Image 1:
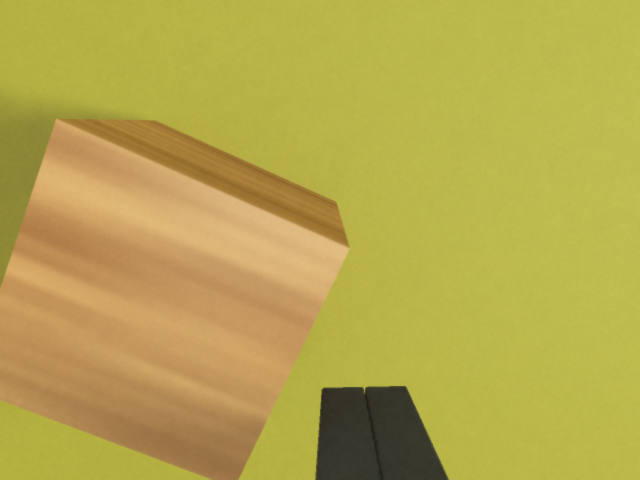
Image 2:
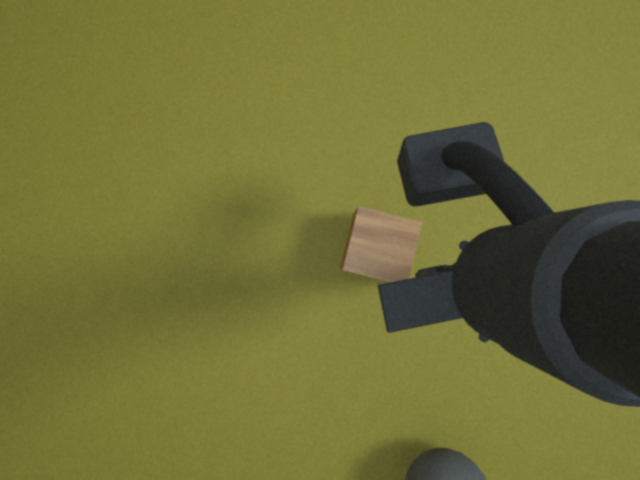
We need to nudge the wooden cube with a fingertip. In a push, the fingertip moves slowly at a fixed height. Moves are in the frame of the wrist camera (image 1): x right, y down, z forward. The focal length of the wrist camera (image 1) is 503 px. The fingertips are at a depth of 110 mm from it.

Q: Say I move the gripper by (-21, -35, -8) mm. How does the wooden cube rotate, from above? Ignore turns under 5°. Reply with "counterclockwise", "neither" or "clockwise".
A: counterclockwise

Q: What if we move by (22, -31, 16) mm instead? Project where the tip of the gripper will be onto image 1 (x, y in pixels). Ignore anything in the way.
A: (447, 261)

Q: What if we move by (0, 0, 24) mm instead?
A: (356, 376)
